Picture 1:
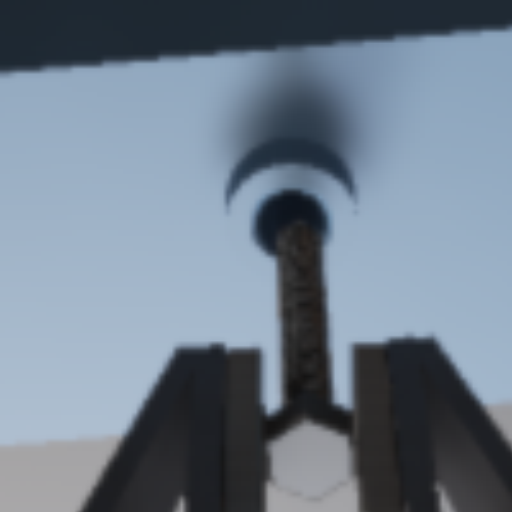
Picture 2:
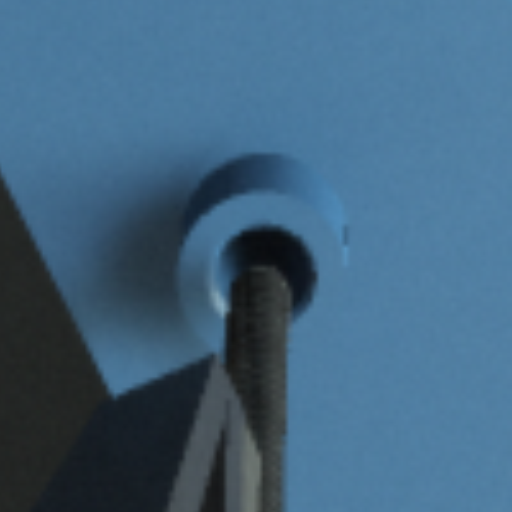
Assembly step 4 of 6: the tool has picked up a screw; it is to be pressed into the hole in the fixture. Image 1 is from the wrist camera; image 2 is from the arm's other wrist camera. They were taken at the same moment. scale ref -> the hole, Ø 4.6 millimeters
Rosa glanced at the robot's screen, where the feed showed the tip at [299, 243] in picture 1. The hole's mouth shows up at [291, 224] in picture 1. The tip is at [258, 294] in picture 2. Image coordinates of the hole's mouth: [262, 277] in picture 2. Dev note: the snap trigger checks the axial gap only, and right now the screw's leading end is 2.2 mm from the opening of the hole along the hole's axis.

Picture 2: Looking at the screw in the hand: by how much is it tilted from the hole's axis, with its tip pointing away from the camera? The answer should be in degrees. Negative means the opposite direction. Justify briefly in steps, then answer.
If it were straight, the screw would be seen about 29° from end-on
It's seen about 29° from end-on
Its back end leans 29 - 29 = 0°
Final answer: 0

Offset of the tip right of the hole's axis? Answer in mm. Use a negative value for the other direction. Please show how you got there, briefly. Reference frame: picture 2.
Tip at [258, 294], hole at [262, 277]
Gap along the axis ≈ 2.2 mm
Pushed straight in, it lands at [260, 268]
Its miss has a component of 2.5 px left
Scale that way ≈ 20.71 px/mm
Offset = 2.5 / 20.71 = 0.1 mm
Final answer: -0.1
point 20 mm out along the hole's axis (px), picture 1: [297, 405]
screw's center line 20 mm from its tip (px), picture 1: [309, 430]
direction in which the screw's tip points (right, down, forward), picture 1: [-0.01, -0.29, 0.96]
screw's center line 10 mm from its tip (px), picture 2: [251, 425]
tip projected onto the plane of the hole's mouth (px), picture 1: [298, 225]
